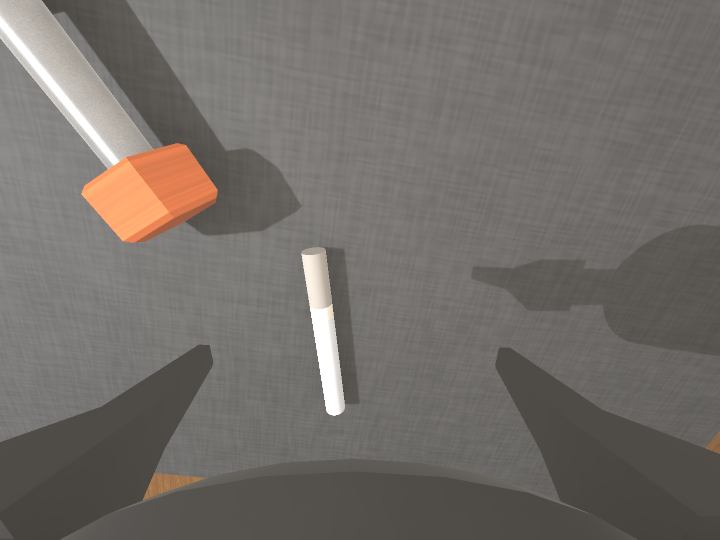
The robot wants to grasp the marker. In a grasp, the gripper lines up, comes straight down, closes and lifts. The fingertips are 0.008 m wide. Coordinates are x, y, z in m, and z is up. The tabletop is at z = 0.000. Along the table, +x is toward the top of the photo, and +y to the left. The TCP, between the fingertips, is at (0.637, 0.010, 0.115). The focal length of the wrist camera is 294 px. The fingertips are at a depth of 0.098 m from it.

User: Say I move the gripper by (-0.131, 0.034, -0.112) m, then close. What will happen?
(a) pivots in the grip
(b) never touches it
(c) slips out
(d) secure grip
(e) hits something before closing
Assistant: d
